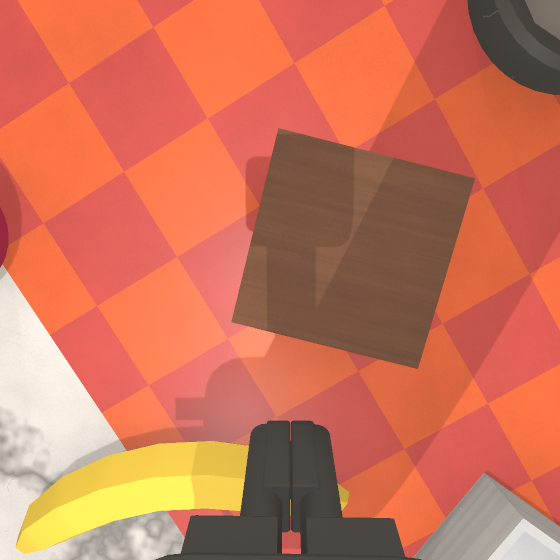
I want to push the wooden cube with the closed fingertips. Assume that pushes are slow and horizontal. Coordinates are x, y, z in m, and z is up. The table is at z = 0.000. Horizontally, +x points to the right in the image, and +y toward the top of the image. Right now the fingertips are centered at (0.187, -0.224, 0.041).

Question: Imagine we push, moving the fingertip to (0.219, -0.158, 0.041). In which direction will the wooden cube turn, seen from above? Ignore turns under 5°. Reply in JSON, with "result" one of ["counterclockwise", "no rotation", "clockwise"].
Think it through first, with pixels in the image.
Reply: The push goes from (290, 441) to (381, 262).
In the image, it goes mostly up.
The center of mass is at (336, 250). Projected to the push's height, it's at (341, 250).
The push's line passes right of the center of mass.
Pushing up, right of the center of mass, turns it counterclockwise.
Answer: {"result": "counterclockwise"}
